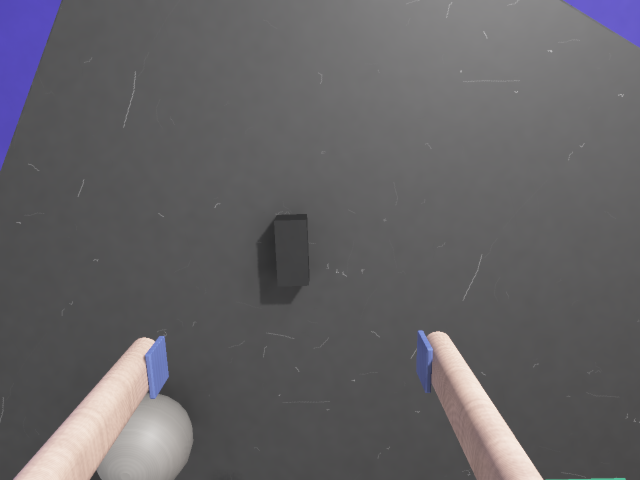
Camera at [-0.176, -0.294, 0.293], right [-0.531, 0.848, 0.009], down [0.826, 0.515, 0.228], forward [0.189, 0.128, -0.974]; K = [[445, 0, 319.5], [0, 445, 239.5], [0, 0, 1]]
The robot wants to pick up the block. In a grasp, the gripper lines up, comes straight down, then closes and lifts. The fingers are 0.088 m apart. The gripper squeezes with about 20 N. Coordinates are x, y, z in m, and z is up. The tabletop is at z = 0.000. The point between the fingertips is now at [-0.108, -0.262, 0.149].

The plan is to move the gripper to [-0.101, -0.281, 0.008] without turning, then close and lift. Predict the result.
It's held firmly, and lifts cleanly.

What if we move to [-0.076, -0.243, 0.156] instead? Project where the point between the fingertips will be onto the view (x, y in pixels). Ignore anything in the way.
[289, 458]

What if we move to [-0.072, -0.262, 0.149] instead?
[241, 428]
